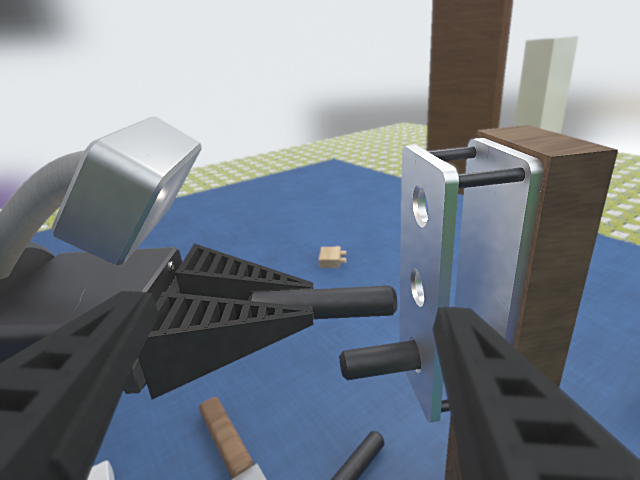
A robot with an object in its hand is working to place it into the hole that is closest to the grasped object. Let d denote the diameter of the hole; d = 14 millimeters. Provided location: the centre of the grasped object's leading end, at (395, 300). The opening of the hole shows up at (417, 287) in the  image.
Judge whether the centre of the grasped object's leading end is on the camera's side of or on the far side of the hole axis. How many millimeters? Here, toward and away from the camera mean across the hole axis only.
7 mm to the far side
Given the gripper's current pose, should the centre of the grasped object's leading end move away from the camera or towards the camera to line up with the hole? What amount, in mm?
7 mm towards
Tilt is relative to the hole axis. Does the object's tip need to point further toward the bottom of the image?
No
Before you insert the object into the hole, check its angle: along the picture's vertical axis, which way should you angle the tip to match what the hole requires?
Up
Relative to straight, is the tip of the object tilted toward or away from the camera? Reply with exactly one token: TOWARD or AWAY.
TOWARD
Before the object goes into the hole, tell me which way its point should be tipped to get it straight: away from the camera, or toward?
Away
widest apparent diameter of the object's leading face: 21 px
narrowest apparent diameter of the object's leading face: 3 px
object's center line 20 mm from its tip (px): (351, 302)
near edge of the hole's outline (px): (422, 286)
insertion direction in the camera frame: [0.99, -0.12, 0.09]
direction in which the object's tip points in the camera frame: [1.00, -0.05, -0.01]
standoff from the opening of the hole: 9 mm
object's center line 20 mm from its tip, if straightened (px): (352, 306)
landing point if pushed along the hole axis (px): (414, 297)
